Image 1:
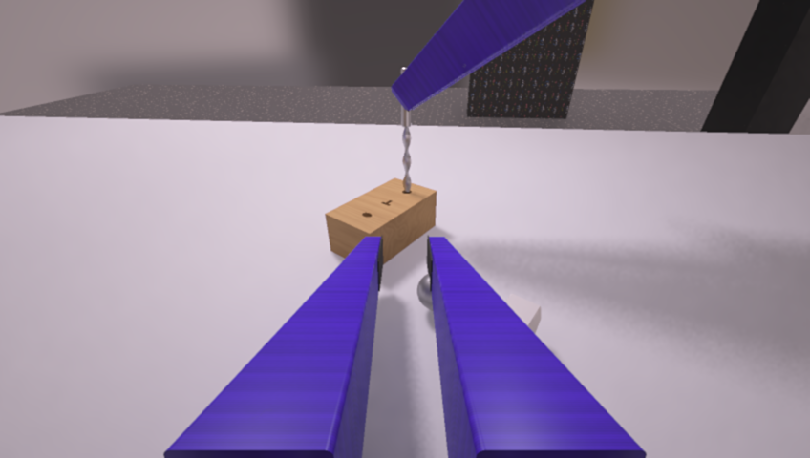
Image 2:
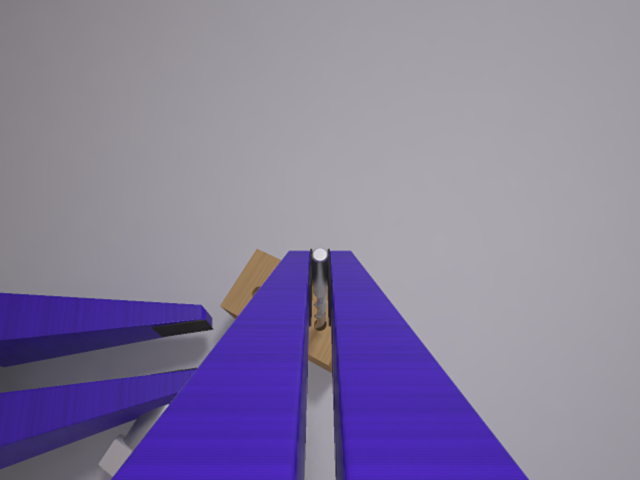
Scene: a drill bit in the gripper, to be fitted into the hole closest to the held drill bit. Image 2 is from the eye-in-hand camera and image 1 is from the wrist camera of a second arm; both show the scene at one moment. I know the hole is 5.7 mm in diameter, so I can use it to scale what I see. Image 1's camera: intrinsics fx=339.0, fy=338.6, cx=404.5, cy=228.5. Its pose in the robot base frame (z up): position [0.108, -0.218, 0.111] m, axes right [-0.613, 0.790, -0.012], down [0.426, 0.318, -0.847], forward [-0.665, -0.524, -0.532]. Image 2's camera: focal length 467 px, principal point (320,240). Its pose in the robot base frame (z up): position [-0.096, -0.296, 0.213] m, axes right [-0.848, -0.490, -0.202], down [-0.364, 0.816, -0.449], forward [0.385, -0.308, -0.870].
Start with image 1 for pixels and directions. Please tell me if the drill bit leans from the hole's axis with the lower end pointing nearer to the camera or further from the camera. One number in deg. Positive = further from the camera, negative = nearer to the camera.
-12
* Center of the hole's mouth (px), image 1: (406,191)
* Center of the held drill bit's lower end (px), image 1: (407,190)
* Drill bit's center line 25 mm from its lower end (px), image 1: (406,146)
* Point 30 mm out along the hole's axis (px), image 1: (406,141)
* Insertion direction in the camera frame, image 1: [0.01, 0.85, 0.53]
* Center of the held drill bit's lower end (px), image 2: (320,324)
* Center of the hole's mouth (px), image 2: (320,324)
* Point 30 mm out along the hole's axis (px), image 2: (303,300)
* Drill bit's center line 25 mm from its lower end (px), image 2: (320,302)
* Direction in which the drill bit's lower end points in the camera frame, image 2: [0.00, 0.48, 0.87]
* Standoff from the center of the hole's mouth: 1 mm
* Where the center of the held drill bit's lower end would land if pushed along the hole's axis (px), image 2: (320,324)
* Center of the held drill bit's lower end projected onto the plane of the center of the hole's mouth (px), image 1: (407,191)
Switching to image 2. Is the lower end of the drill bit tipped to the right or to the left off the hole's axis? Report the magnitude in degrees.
12° left
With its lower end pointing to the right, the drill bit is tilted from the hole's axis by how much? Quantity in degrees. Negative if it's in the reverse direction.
-12
